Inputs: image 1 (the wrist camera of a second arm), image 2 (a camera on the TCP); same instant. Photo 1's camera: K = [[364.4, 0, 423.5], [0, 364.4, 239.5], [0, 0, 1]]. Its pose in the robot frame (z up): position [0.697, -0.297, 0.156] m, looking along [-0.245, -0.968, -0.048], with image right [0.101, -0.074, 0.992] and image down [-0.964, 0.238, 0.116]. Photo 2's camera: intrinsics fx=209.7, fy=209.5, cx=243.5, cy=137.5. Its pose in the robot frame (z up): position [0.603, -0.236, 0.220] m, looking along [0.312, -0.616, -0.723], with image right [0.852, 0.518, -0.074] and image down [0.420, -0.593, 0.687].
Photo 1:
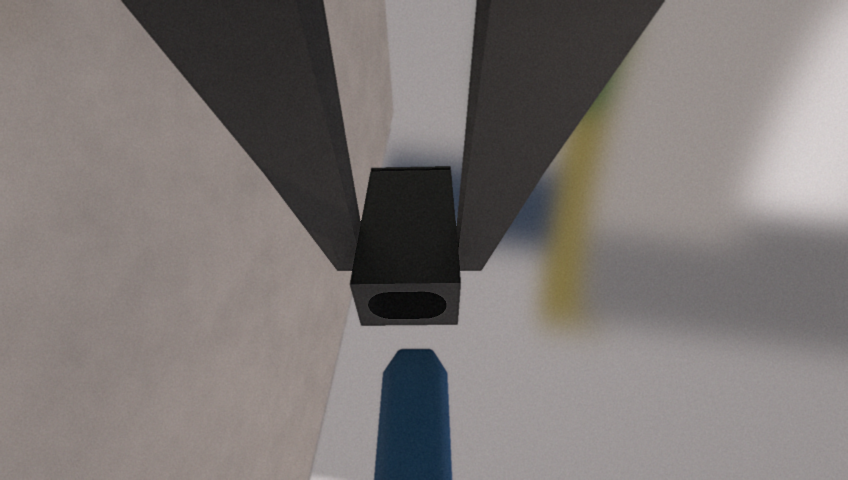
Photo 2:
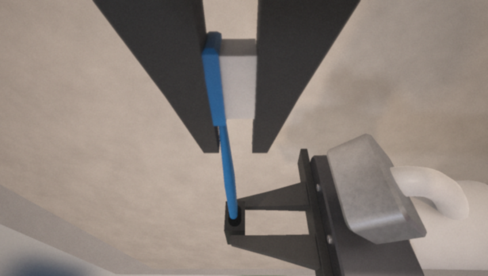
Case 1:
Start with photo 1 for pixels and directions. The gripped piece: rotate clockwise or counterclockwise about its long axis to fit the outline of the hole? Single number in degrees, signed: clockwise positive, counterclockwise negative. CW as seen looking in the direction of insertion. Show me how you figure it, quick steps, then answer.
Across its leading end, its midline runs from [396, 352] to [434, 352]
Matched to the hole, that would run from [396, 352] to [434, 352]
So it's rolled about 0°
Final answer: 0

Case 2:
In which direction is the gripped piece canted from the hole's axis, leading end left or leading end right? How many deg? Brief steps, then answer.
Leading end at [415, 352]
10 mm back along its center line: [414, 410]
If it were straight, that would be at [414, 410]
The difference has a component of 0.0 px right
At about 6.27 px/mm, that's 0.0 / 6.27 = 0.0 mm
Its rear end leans asin(0.0 / 10) = 0° that way
Final answer: 0°

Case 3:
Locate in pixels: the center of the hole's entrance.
[407, 306]

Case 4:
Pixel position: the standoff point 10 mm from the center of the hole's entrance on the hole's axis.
[405, 353]

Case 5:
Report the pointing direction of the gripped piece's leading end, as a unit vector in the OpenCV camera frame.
[0.00, -0.71, 0.70]

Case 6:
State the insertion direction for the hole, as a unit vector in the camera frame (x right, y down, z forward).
[0.00, -0.71, 0.70]

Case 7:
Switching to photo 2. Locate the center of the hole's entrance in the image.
[234, 215]

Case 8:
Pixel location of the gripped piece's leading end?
[233, 212]

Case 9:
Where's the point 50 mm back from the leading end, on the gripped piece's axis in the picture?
[228, 174]

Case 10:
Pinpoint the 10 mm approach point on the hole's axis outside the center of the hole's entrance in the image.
[234, 209]

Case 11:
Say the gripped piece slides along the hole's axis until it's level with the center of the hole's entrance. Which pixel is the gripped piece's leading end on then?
[234, 217]

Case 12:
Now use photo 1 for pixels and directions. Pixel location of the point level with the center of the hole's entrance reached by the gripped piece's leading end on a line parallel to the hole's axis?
[416, 306]
